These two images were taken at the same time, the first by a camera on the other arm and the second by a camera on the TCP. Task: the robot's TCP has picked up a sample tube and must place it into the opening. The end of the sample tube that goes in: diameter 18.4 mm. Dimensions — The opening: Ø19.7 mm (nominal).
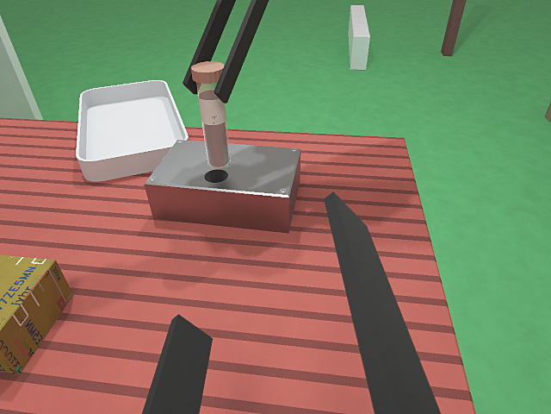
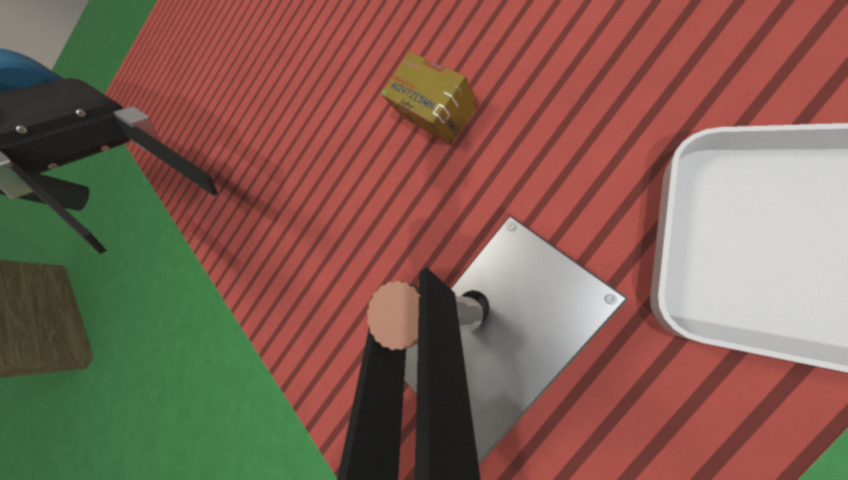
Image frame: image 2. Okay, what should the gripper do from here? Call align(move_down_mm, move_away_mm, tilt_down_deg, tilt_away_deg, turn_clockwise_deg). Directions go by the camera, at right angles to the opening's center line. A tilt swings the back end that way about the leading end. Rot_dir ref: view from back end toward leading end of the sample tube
align(-4.0, -0.2, 0, 0, 0)
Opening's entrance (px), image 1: (216, 175)
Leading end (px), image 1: (219, 163)
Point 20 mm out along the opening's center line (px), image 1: (213, 155)
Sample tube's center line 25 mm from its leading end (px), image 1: (216, 135)
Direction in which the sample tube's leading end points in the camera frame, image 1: [0.01, 0.79, 0.61]
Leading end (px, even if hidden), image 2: (467, 314)
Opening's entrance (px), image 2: (473, 307)
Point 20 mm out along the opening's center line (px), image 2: (461, 306)
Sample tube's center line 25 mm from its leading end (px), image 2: (450, 314)
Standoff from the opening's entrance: 11.0 mm
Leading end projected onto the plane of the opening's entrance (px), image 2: (473, 314)
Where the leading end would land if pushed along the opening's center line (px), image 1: (220, 174)
